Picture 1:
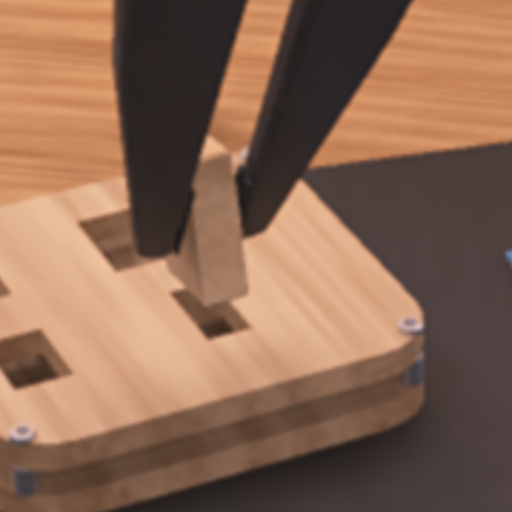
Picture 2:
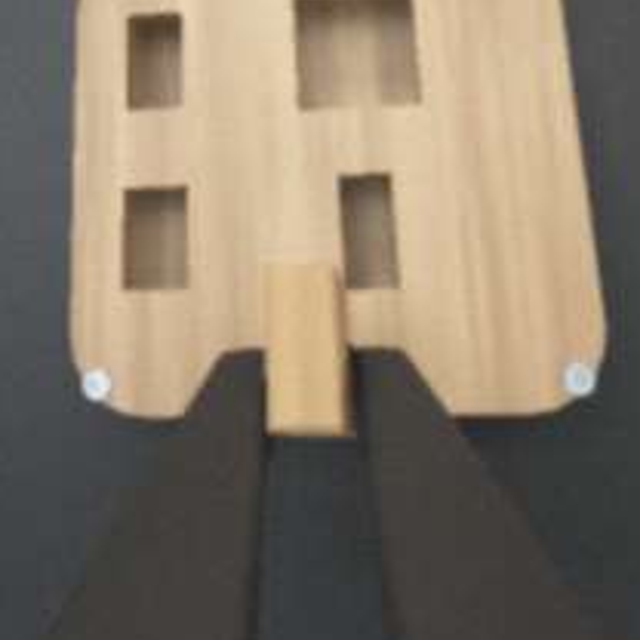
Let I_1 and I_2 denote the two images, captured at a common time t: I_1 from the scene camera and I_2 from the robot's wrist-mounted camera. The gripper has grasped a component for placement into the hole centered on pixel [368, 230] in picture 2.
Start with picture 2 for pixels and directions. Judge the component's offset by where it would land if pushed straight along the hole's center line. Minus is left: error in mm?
-8 mm
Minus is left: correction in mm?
8 mm
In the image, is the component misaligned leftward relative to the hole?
Yes
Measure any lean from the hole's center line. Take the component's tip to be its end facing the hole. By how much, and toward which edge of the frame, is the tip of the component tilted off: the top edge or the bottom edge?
7.8° toward the bottom edge
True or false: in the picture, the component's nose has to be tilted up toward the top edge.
True
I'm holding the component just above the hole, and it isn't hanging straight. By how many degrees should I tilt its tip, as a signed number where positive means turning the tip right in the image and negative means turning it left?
-1.8°
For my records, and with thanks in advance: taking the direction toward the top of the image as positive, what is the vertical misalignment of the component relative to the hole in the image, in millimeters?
-22 mm
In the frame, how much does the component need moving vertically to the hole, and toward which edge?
22 mm, toward the top edge
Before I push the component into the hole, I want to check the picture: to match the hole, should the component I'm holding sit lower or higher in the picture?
higher
